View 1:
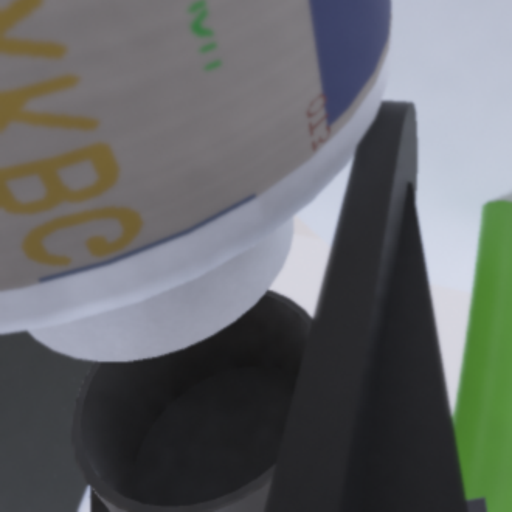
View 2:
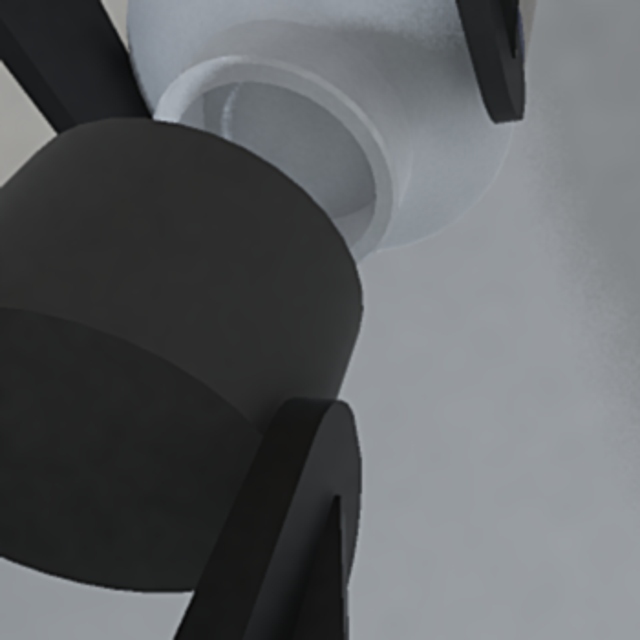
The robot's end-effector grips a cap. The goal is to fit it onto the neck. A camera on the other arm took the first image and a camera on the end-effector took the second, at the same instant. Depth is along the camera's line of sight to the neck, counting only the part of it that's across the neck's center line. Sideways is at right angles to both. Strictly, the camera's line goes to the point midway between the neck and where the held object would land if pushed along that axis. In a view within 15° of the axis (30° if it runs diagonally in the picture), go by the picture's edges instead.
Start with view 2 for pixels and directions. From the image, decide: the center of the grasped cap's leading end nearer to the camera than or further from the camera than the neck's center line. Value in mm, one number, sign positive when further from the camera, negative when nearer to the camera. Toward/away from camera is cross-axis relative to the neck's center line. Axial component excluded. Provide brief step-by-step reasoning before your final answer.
View 2: leading end at (196, 275), neck at (276, 179)
View 1: leading end at (205, 385), neck at (160, 244)
Let g be the gap along the axis, d the offset away from view 2's camera, and s the offset to the right in view 2
s ≈ -2.3 mm
In view 2 it looks 12.7 mm out along the axis: 0.58 g + 0.82 d + 0.01 s = 12.7
In view 1 it looks 20.6 mm out along the axis: 0.68 g - 0.72 d - 0.13 s = 20.6
Solving: g = 26.5 mm, d = -3.2 mm
So: -3.2
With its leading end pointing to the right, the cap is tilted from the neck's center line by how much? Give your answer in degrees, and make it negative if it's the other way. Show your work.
Leading end at (196, 275)
20 mm back along its center line: (116, 411)
If it were straight, that would be at (116, 411)
The difference has a component of 0.6 px to the left
At about 12.87 px/mm, that's 0.6 / 12.87 = 0.0 mm
Its back end leans asin(0.0 / 20) = 0° that way
So: 0
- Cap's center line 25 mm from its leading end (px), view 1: (239, 461)
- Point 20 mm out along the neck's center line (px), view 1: (199, 336)
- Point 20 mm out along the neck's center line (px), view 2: (226, 270)
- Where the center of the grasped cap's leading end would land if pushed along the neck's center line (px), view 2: (269, 151)
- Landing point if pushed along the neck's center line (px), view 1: (154, 271)
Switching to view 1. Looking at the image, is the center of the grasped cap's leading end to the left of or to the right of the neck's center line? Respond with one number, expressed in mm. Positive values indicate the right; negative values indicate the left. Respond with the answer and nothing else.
-1.7
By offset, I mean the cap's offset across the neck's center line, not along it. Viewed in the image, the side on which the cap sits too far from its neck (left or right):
Left
